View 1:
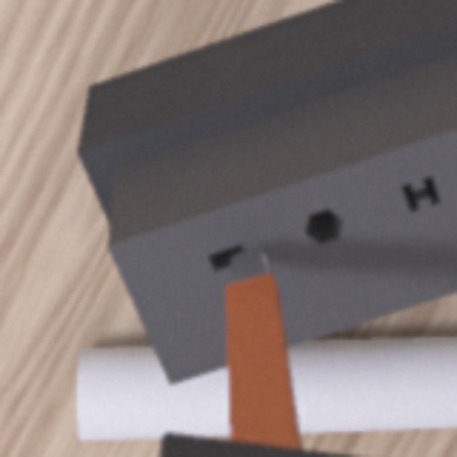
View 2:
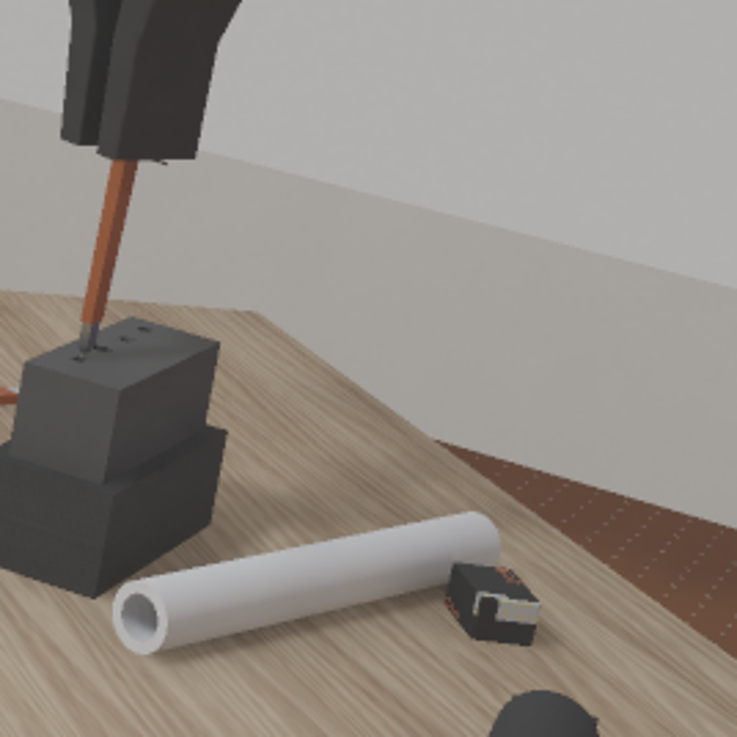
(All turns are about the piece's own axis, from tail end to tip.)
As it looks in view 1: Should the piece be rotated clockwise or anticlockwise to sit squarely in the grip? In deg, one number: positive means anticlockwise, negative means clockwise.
-25
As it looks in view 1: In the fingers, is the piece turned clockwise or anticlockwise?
anticlockwise
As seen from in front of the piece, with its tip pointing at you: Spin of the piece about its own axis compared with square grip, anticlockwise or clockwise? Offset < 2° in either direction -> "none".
clockwise
